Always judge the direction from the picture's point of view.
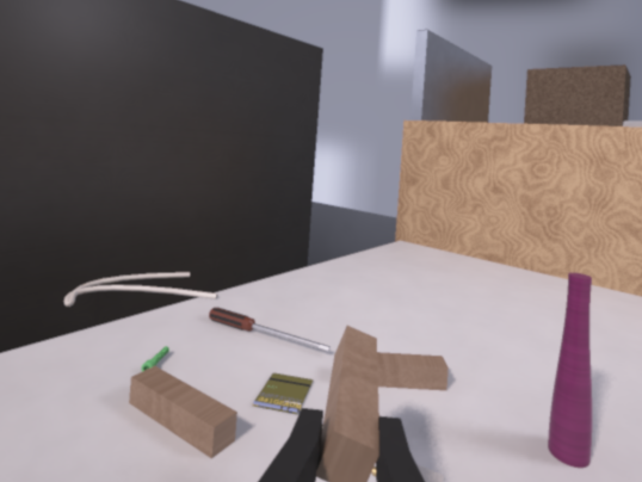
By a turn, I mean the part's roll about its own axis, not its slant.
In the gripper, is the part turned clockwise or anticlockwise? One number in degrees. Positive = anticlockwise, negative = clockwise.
-19
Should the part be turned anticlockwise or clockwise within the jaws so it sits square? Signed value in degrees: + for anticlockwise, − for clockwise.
+19
